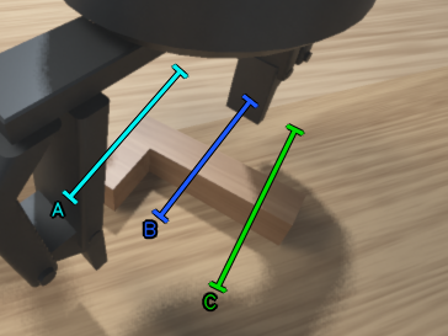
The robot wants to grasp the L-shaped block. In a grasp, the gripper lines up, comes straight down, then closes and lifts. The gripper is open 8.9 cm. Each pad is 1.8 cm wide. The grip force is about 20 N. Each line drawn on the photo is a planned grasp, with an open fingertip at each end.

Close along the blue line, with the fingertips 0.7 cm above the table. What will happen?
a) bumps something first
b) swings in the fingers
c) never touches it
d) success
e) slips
d
